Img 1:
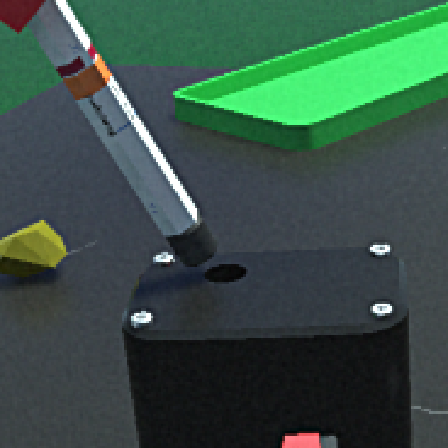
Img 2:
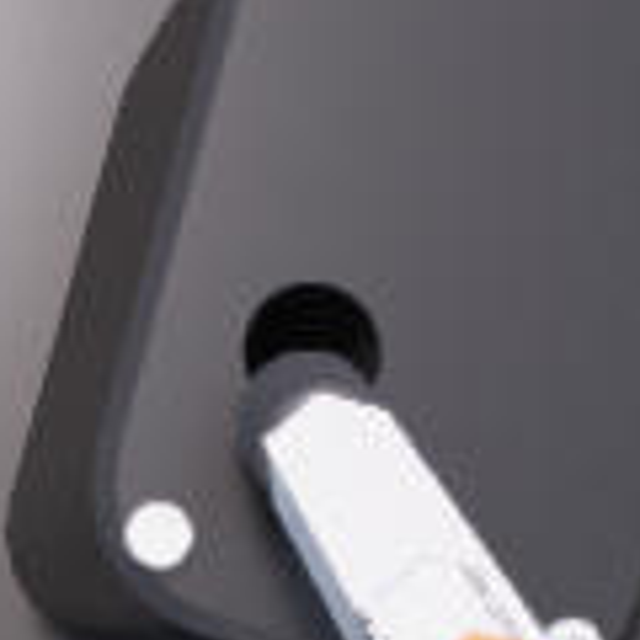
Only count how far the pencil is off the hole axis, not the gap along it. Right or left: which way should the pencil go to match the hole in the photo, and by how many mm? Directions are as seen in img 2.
Right, 2 mm
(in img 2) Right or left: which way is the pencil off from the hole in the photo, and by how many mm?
Left, 2 mm
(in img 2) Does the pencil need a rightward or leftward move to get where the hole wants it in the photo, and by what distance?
Rightward, 2 mm
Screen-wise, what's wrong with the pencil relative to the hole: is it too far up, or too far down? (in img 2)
It's too far down on the screen.
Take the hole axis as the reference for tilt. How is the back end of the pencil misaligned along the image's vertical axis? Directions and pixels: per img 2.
Tilted down
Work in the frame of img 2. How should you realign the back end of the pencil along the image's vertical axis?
Tilt it up
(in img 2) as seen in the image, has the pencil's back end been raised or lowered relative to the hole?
it's been lowered.
